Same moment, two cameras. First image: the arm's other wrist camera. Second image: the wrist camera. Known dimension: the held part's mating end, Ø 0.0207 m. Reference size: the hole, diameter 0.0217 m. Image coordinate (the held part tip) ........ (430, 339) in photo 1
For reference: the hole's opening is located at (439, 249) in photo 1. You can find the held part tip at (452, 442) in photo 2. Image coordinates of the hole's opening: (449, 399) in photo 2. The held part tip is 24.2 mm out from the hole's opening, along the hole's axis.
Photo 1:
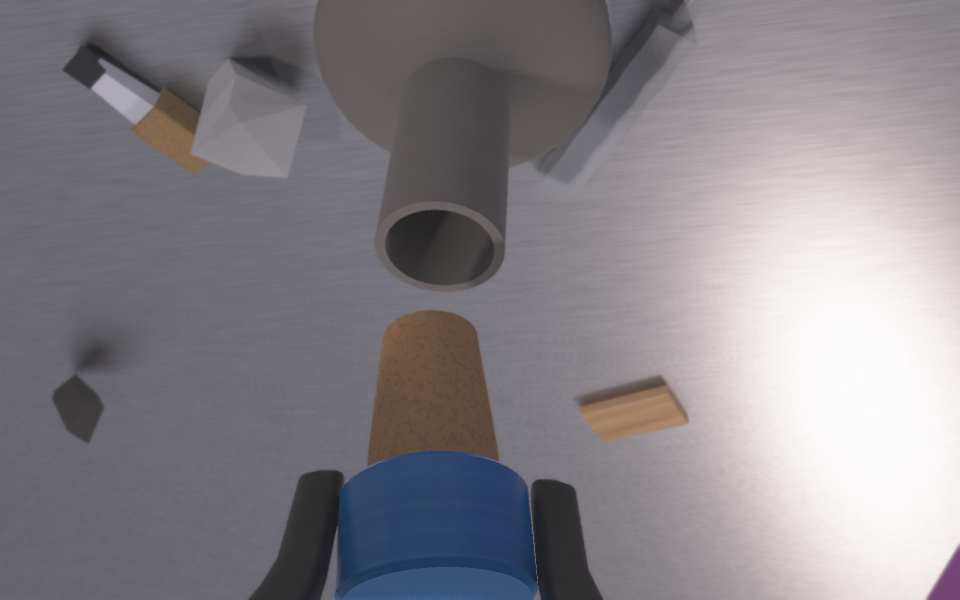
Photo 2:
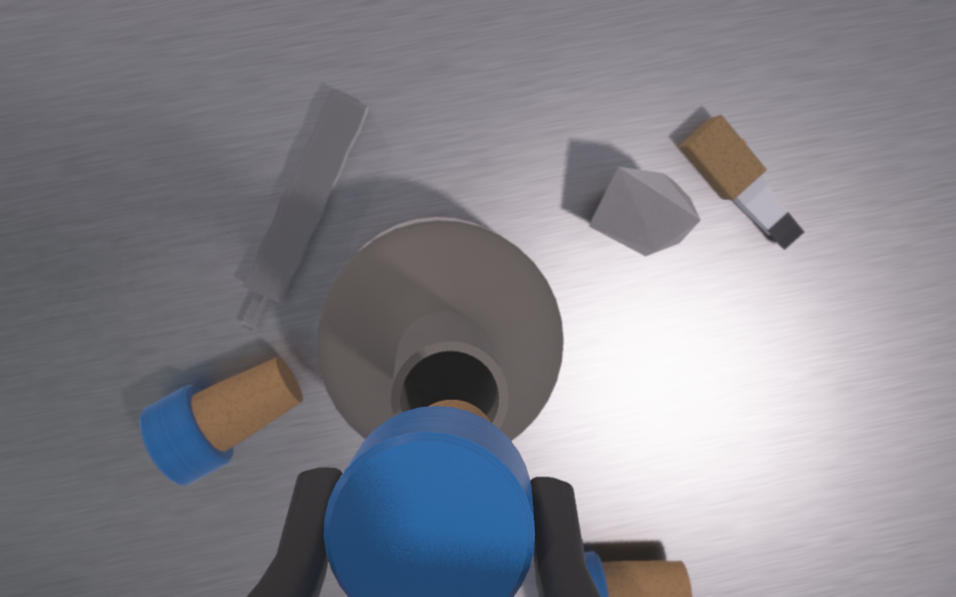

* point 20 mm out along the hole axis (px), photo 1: (430, 329)
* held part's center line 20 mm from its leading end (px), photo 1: (433, 439)
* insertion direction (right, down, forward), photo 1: [0.05, -0.77, 0.64]
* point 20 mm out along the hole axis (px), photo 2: (453, 424)
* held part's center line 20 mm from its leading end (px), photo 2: (443, 476)
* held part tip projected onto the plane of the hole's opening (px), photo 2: (447, 410)
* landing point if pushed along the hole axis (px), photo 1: (441, 241)

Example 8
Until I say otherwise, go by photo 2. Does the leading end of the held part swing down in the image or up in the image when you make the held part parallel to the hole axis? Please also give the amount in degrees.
1° up

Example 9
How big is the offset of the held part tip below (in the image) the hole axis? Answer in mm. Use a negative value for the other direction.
2.4

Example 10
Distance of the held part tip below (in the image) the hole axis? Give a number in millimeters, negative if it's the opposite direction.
2.4

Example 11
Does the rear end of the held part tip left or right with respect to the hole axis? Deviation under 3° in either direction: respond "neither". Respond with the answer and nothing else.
left

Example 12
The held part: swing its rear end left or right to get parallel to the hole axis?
right

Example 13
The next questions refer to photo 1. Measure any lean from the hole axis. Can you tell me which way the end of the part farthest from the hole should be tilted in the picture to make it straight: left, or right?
Left

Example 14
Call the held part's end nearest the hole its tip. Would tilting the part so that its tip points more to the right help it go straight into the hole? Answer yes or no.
yes

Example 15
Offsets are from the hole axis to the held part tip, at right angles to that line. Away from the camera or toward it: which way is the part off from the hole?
toward
